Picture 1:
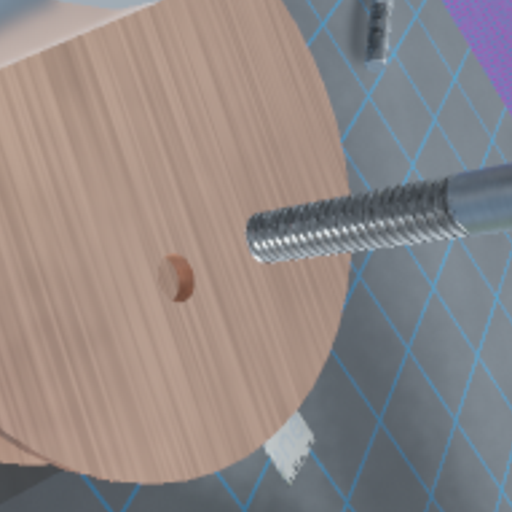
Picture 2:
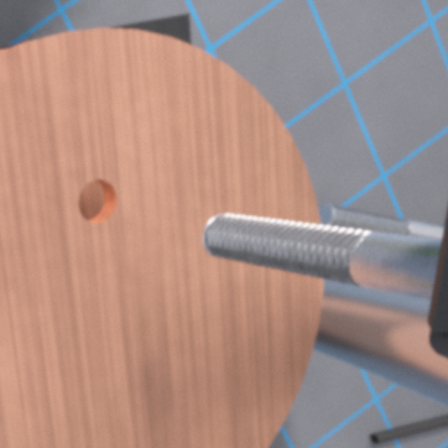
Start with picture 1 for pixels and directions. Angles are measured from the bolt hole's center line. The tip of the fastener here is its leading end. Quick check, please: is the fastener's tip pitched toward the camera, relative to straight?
Yes
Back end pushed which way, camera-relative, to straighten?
Toward the camera.
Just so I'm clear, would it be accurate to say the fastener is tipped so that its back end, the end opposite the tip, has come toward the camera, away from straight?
No
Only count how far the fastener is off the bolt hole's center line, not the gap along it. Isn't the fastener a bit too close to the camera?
Yes
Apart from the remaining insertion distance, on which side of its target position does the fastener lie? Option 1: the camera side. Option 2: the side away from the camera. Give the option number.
1
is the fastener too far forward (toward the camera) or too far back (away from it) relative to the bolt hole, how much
too far forward, 7.4 mm
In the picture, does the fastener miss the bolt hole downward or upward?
It misses upward in the picture.
